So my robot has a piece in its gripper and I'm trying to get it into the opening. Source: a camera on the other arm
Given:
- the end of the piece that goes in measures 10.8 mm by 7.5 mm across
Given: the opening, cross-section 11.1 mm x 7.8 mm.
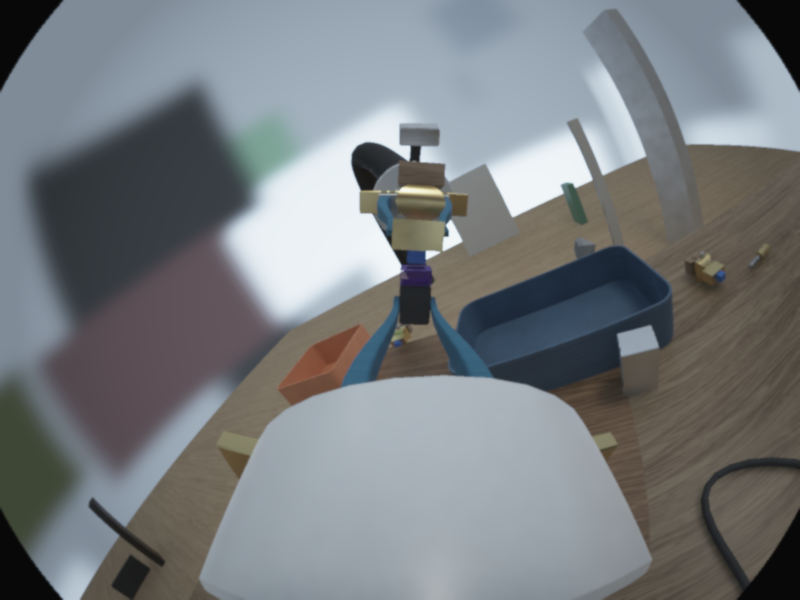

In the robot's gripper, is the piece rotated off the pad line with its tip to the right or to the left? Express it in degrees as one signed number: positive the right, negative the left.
-2

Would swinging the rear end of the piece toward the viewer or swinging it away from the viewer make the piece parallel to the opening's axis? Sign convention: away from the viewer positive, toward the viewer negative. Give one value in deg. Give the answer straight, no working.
-3

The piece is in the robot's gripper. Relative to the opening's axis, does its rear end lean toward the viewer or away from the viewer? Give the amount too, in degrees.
3° away

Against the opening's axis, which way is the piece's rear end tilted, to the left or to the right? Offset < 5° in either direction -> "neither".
neither

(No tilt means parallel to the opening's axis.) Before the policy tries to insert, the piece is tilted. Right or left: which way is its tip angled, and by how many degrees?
Left, 2 degrees

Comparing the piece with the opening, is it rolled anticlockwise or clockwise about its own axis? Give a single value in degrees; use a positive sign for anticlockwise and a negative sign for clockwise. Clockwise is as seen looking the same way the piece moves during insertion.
0

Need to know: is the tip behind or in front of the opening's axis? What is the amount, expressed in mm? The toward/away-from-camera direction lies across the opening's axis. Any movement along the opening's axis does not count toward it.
Hard to tell from this view: probably between 4.0 mm in front and 8.0 mm behind. A closer look or another angle would help.

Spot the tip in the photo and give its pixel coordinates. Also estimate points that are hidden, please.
(416, 262)

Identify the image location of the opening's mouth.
(415, 267)

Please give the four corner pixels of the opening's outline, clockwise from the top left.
(406, 266), (424, 266), (425, 269), (406, 269)

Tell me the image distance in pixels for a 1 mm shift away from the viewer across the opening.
0.4

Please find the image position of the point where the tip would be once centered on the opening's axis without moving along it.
(415, 263)

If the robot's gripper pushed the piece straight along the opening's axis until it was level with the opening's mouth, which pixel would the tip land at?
(416, 267)

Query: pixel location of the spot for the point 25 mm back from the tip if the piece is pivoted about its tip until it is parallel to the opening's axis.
(417, 219)
